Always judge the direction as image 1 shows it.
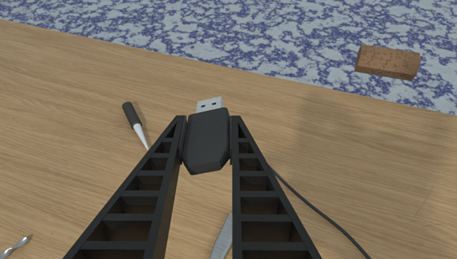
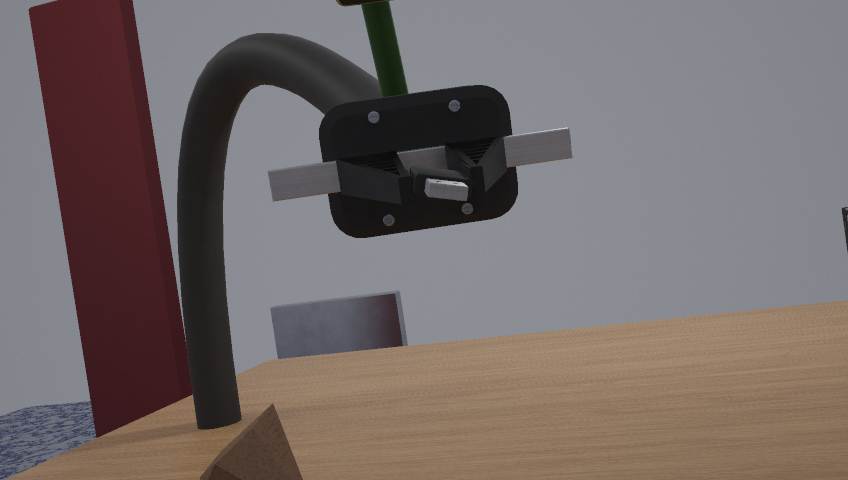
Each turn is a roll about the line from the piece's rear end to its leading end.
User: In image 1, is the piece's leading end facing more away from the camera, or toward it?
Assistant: Away
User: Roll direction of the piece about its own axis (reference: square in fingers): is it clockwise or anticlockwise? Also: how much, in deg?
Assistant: 15° anticlockwise
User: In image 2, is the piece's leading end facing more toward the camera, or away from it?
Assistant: Toward
